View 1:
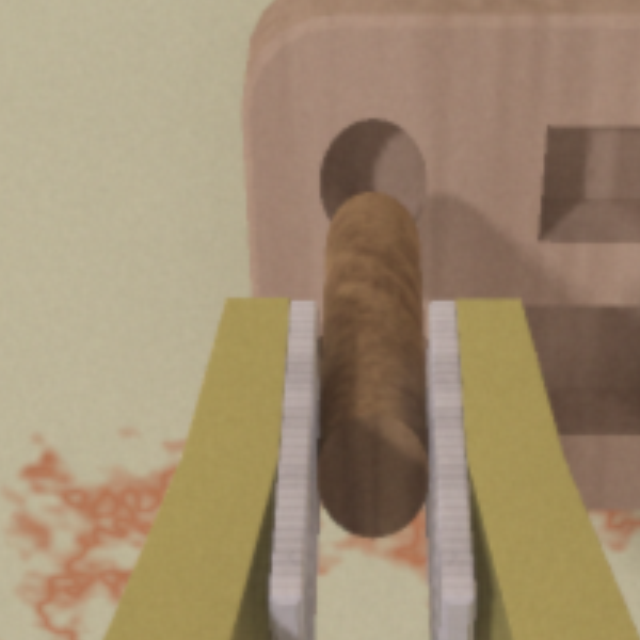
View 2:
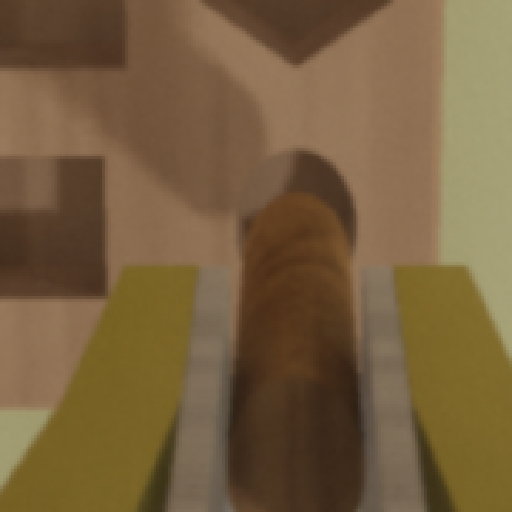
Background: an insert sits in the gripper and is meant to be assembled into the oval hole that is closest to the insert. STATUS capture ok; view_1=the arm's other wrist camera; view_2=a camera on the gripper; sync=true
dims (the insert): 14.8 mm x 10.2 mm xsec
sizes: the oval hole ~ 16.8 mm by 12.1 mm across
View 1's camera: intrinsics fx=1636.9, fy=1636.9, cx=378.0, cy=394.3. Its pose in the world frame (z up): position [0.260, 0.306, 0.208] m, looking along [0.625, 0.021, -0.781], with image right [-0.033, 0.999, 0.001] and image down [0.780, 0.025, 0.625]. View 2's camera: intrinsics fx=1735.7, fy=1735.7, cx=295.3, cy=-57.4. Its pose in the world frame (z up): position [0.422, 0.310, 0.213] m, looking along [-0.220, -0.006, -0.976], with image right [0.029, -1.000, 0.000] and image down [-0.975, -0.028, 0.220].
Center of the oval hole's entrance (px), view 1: (373, 184)
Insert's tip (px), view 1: (373, 251)
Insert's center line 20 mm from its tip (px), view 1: (373, 365)
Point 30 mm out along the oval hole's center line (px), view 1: (372, 346)
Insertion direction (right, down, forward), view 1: [0.00, -0.62, 0.78]
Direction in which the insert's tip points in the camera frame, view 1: [0.00, -0.62, 0.78]
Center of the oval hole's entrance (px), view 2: (296, 228)
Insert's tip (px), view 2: (296, 267)
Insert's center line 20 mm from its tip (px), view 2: (296, 366)
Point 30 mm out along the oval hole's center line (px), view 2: (296, 366)
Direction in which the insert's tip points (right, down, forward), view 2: [0.00, -0.22, 0.98]
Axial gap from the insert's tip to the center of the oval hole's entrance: 11.9 mm
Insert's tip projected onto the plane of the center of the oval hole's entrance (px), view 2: (296, 219)
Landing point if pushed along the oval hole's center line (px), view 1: (373, 192)

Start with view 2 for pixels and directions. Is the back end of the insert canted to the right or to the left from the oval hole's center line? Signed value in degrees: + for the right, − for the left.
-0.1

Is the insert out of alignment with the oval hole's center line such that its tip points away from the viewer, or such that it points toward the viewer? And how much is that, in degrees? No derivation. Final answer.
0.1° toward

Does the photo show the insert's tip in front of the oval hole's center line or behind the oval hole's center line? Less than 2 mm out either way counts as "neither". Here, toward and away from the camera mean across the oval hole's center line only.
neither

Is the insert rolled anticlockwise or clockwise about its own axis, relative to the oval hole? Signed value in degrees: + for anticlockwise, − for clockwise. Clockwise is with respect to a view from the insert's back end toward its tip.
0.0
